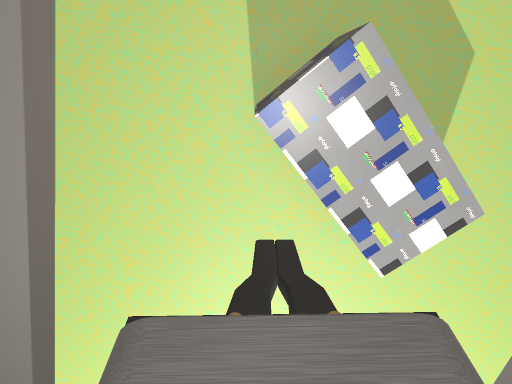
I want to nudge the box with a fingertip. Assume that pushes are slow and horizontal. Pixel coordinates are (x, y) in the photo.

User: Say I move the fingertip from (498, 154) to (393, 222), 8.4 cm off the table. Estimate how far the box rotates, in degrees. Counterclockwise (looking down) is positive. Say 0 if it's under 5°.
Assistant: -33
